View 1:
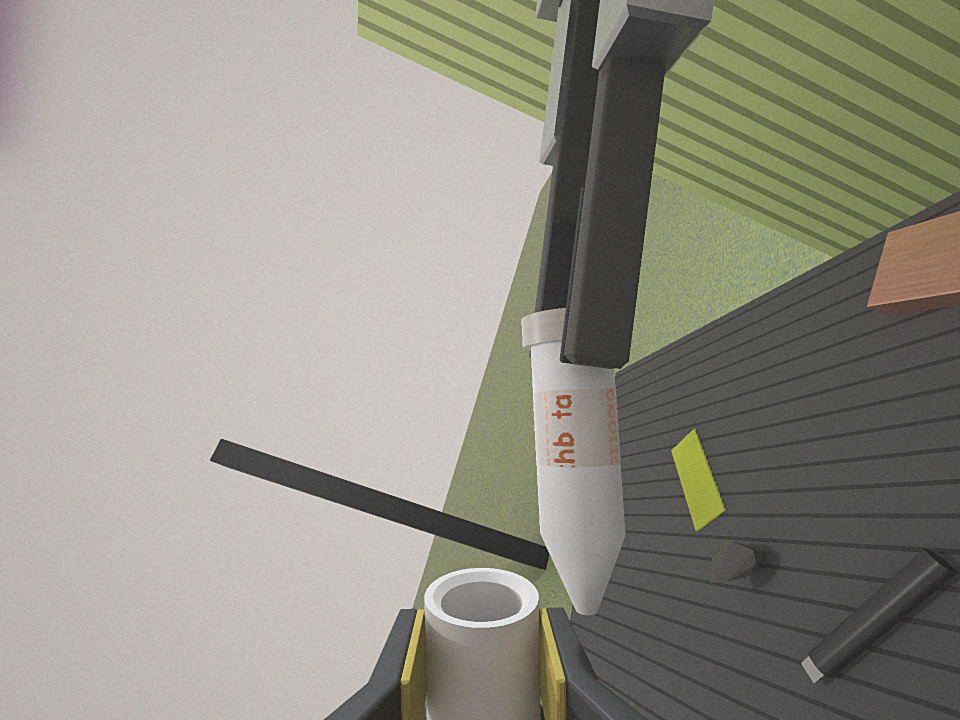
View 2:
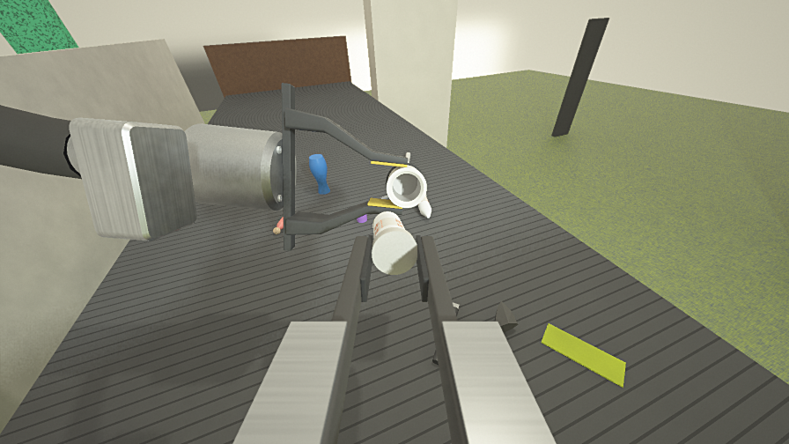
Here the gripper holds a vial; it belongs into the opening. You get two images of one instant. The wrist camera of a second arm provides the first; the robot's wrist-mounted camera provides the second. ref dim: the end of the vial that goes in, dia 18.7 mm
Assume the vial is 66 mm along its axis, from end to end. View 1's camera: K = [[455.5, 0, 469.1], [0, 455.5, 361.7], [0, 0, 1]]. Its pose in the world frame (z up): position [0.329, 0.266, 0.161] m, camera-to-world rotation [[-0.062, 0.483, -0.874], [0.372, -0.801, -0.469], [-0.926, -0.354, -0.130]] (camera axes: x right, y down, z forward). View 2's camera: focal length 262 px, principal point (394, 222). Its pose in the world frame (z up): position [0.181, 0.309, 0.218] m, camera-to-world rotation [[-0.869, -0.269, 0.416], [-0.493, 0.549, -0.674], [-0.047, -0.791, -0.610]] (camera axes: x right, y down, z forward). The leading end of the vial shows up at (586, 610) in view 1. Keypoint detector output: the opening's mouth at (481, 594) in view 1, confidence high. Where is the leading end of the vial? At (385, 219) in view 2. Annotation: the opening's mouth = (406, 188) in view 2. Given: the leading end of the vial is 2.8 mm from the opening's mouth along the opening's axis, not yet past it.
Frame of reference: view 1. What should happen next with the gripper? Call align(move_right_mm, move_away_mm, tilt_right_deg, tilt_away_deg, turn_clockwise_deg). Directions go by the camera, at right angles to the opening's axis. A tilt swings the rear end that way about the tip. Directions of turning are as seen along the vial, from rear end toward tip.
align(-24.6, 10.4, 2, -6, 0)
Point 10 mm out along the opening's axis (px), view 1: (480, 554)
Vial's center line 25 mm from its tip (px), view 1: (579, 495)
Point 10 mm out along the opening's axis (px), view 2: (407, 190)
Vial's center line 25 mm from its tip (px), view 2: (388, 228)
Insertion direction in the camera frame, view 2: [0.00, -0.27, 0.96]
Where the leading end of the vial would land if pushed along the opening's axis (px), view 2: (385, 218)
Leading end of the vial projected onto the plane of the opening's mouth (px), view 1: (586, 623)

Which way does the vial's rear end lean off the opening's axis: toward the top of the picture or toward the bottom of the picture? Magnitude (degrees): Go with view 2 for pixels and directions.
1° up

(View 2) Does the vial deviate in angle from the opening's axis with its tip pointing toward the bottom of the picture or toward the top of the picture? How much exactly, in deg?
1° down

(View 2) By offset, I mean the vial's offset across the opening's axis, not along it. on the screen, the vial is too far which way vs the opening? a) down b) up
a

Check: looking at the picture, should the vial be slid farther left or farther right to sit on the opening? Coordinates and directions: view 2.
Farther right

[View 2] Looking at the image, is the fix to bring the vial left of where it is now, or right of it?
The fix is to bring it right.
